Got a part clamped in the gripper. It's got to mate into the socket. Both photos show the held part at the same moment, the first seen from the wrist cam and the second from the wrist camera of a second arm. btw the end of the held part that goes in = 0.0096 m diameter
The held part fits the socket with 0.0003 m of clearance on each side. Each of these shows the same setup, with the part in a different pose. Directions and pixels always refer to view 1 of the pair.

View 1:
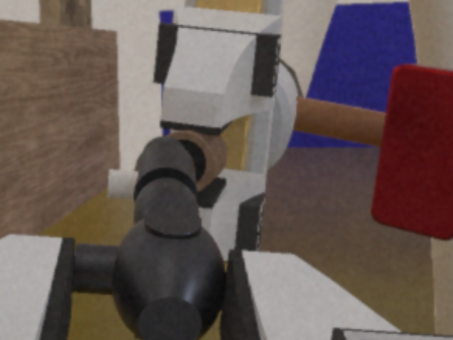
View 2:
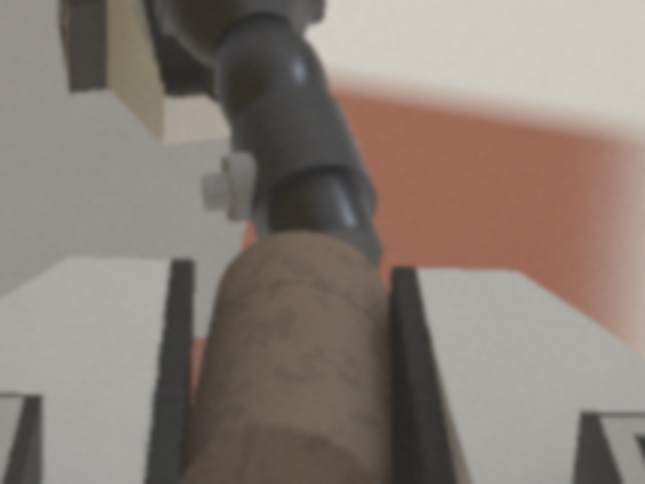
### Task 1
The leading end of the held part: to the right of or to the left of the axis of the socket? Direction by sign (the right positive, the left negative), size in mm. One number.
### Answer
-2.2
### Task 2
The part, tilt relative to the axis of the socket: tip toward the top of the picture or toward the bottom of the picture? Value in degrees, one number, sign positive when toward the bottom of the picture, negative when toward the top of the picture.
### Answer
-20
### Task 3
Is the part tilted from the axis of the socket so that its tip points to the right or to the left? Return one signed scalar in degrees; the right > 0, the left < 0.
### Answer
-12
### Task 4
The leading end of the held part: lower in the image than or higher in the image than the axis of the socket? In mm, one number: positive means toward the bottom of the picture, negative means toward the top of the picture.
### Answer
-2.7

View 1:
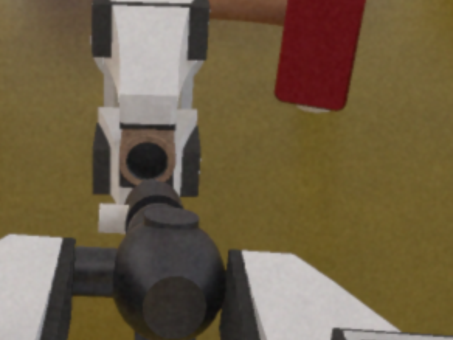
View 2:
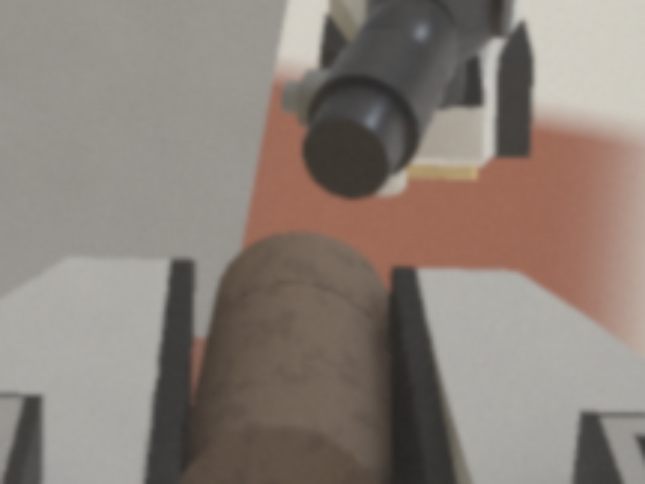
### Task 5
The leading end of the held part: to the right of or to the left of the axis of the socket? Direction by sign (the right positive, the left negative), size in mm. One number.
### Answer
1.1
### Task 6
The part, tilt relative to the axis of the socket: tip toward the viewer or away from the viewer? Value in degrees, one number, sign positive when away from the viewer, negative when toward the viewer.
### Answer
14
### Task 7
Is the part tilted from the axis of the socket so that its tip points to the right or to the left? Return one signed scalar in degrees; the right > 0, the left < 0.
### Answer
-3
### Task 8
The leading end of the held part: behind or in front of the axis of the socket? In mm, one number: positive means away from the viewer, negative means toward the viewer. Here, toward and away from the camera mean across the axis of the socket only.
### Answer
-2.8

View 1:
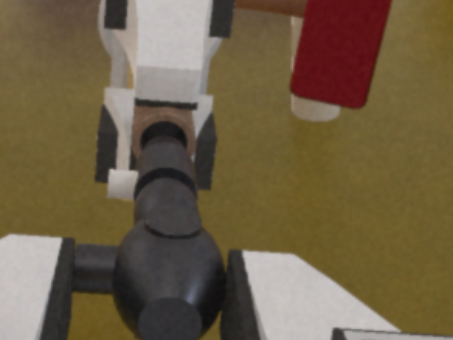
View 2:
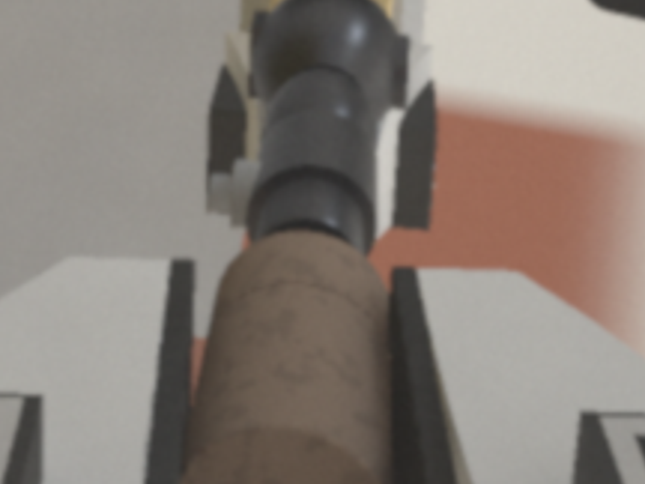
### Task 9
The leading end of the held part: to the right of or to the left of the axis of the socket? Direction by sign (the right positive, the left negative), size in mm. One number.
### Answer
0.0
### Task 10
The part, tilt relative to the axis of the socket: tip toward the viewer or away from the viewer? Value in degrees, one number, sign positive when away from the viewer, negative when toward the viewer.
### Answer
0
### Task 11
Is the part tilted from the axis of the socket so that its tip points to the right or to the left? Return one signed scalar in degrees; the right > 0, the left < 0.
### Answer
0
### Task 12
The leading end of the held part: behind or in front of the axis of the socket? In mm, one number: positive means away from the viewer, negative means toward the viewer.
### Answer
0.0

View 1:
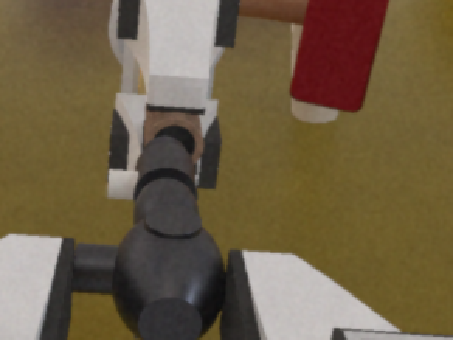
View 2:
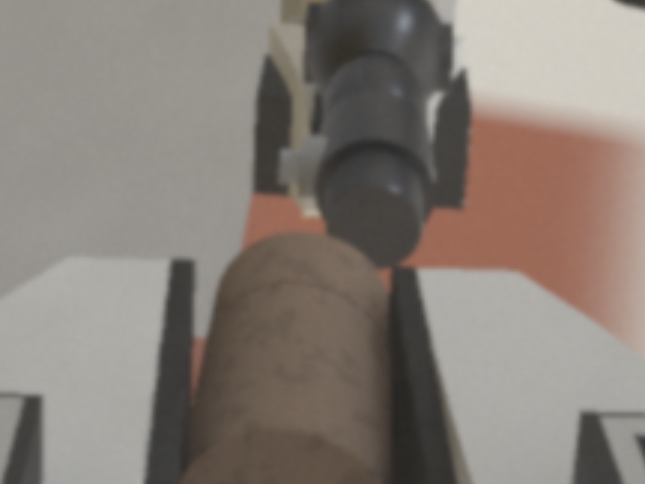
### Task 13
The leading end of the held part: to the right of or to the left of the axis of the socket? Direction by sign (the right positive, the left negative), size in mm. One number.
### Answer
-2.3
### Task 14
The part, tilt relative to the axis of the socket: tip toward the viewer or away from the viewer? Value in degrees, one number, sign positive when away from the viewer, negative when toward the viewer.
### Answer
0
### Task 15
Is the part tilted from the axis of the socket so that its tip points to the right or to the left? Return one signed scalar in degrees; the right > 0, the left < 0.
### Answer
0
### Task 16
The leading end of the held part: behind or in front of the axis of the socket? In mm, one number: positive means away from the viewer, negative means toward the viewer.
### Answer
-6.3

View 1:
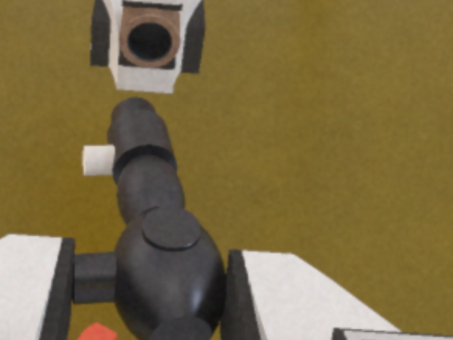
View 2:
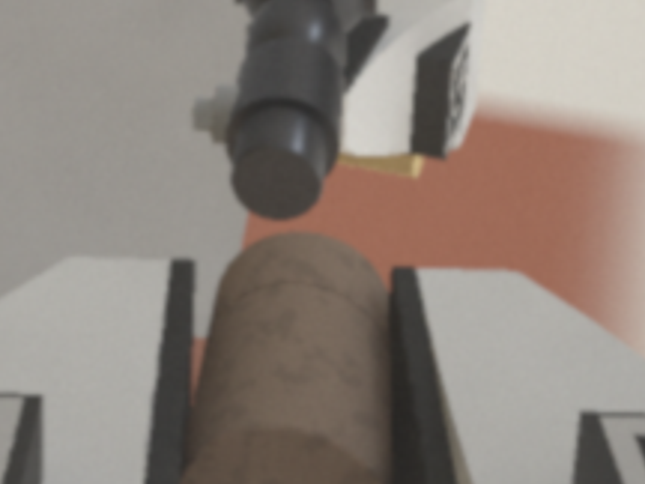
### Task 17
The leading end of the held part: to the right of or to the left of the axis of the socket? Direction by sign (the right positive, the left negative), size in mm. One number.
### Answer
-2.6
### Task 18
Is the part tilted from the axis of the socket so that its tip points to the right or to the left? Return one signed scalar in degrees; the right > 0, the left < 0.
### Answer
-10
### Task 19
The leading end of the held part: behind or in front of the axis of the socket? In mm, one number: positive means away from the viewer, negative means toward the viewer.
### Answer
4.0
